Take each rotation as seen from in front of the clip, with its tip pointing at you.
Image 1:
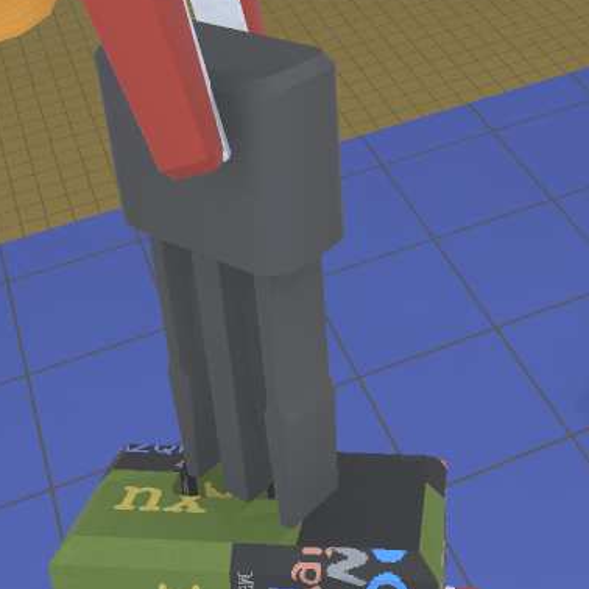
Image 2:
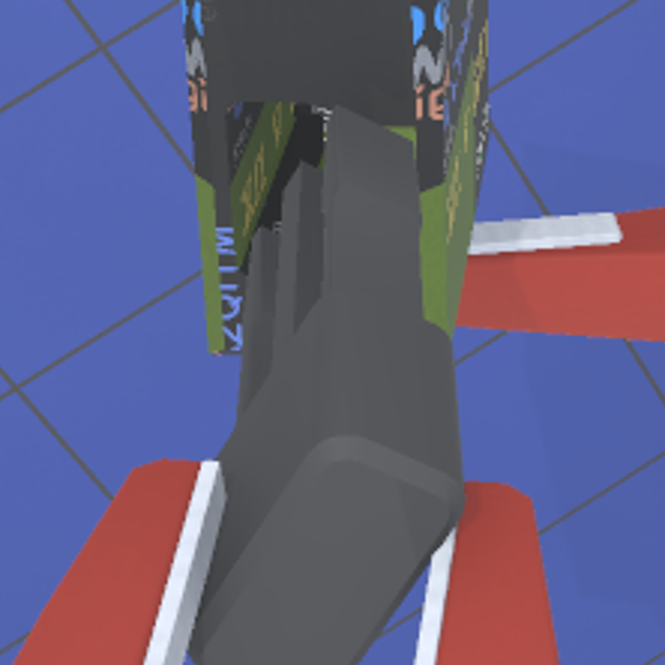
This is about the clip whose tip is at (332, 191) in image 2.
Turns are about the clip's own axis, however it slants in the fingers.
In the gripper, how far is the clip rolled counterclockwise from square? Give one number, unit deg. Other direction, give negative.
31
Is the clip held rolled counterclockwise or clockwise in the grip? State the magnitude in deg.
Counterclockwise, 31 degrees
